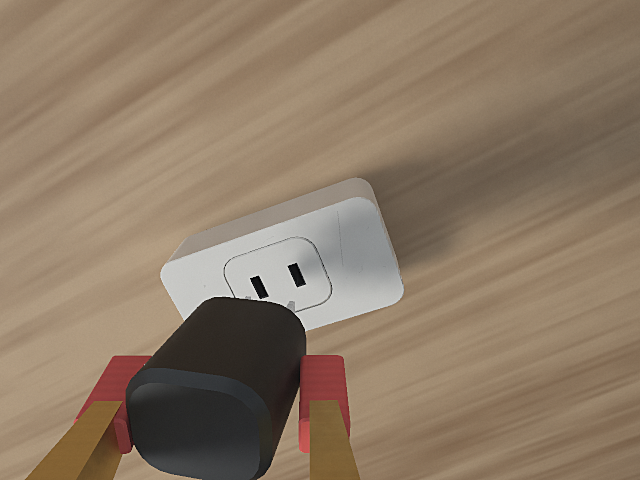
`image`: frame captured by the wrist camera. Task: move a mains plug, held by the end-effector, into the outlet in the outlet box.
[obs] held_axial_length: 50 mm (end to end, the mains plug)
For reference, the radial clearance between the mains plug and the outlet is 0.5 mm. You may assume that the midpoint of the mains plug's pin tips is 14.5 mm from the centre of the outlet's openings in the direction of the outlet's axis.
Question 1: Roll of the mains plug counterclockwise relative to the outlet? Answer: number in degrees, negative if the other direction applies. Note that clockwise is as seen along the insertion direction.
-22
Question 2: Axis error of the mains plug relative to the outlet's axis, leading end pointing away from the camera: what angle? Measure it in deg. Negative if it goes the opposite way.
+1
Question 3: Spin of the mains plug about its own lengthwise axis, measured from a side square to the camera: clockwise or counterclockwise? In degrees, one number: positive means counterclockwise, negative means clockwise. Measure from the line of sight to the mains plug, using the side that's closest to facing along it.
+28
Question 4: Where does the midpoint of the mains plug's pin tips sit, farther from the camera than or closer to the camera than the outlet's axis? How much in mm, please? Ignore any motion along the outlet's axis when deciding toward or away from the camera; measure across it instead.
farther, 0.9 mm
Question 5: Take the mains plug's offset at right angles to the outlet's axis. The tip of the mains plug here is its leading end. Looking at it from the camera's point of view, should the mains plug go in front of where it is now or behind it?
front
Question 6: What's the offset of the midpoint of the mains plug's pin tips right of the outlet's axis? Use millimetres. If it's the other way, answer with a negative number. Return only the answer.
-0.2
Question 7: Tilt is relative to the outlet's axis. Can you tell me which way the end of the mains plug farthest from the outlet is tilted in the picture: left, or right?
Left
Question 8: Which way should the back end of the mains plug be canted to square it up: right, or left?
It should be canted right.
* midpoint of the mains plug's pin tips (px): (270, 308)
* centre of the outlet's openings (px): (278, 281)
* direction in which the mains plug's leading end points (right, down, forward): [0.19, -0.33, 0.93]
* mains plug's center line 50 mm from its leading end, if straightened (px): (235, 449)
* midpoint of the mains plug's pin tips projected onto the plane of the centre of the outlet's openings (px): (276, 283)
